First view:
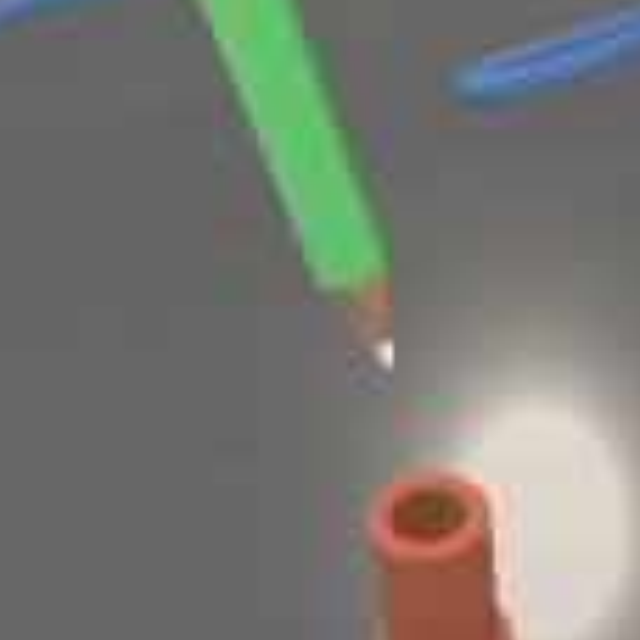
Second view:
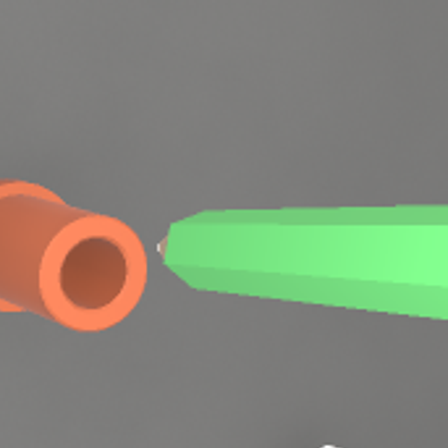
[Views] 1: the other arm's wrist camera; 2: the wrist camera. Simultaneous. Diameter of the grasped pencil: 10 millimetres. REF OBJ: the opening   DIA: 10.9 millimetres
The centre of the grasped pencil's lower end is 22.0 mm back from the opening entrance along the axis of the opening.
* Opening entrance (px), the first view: [427, 513]
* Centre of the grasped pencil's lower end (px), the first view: [390, 364]
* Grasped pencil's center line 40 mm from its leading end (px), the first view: [282, 89]
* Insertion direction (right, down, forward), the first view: [0.01, 0.68, 0.73]
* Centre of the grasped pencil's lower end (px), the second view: [160, 247]
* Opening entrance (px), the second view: [96, 274]
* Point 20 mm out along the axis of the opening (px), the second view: [162, 297]
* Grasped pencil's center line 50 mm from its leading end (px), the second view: [314, 255]
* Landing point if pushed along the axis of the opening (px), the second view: [87, 226]
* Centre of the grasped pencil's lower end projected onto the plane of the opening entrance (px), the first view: [406, 481]
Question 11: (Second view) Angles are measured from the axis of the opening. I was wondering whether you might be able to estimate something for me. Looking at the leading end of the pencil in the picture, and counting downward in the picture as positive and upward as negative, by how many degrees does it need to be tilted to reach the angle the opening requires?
-4°
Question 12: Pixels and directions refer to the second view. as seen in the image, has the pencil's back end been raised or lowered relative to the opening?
it's been raised.
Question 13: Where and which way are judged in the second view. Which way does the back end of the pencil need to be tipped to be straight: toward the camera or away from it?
The back end needs to be tipped away from the camera.
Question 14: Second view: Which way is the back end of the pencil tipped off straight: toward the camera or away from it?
The back end is tipped toward the camera.
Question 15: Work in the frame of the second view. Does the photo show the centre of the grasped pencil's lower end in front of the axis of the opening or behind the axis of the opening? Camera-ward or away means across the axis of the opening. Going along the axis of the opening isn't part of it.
In front
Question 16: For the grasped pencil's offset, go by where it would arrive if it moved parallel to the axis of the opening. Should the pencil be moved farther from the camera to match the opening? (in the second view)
Yes
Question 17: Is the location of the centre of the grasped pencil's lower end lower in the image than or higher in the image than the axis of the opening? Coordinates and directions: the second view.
Higher
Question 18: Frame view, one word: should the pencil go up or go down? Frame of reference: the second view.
down
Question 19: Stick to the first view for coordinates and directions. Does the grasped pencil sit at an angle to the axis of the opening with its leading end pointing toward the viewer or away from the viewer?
Toward
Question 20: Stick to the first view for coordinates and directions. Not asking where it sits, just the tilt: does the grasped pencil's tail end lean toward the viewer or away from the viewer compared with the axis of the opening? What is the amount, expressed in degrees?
Away, 7°
